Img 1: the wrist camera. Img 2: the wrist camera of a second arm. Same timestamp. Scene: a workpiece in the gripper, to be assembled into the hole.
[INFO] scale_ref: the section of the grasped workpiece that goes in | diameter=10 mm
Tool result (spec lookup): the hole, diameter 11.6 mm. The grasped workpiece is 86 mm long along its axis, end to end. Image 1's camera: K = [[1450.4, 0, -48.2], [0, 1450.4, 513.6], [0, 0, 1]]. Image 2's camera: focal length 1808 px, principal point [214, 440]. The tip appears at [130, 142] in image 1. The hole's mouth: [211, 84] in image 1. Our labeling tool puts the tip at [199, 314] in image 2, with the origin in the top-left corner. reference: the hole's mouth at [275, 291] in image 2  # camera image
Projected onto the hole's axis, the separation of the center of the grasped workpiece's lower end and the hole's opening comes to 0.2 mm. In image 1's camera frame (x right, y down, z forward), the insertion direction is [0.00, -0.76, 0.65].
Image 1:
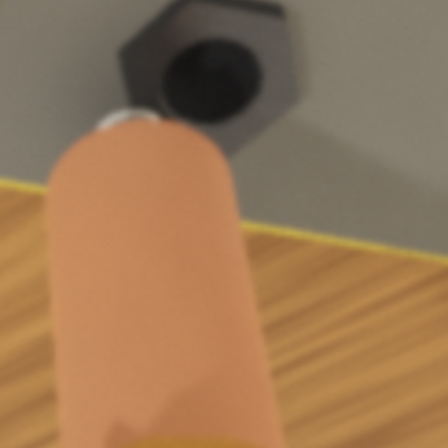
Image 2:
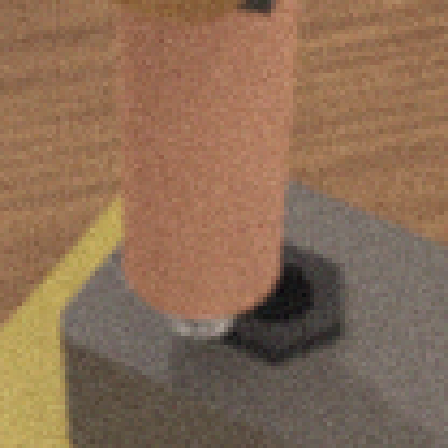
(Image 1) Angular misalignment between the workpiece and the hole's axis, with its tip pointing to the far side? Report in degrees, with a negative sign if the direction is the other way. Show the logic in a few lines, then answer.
If it were straight, the workpiece would be seen about 35° from end-on
It's seen about 35° from end-on
Its back end leans 35 - 35 = 0°
Answer: 0
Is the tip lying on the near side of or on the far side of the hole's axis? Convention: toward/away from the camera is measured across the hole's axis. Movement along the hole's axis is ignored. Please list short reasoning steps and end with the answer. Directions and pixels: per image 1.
Image 1: tip at [130, 142], hole at [211, 84]
Image 2: tip at [199, 314], hole at [275, 291]
Let g be the gap along the axis, d the offset away from image 1's camera, and s the offset to the right in image 1
s ≈ -10.4 mm
In image 1 it looks 4.2 mm out along the axis: 0.56 g + 0.83 d + 0.04 s = 4.2
In image 2 it looks -4.0 mm out along the axis: 0.68 g - 0.74 d = -4.0
Solving: g = 0.1 mm, d = 5.5 mm
Answer: Far side
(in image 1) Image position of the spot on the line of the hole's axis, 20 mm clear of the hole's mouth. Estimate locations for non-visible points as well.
[232, 188]
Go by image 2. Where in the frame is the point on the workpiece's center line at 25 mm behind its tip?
[203, 186]
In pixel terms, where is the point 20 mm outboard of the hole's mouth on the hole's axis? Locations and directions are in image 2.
[282, 191]
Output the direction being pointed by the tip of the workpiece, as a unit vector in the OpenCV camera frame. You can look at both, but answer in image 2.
[-0.03, 0.61, 0.79]
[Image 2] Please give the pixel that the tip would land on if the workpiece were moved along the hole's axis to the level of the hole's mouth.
[199, 315]
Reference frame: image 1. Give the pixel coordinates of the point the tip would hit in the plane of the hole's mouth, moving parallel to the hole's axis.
[130, 141]
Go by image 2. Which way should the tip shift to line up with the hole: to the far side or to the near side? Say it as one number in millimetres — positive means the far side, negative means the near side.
5.2
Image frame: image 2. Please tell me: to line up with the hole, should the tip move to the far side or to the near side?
Far side
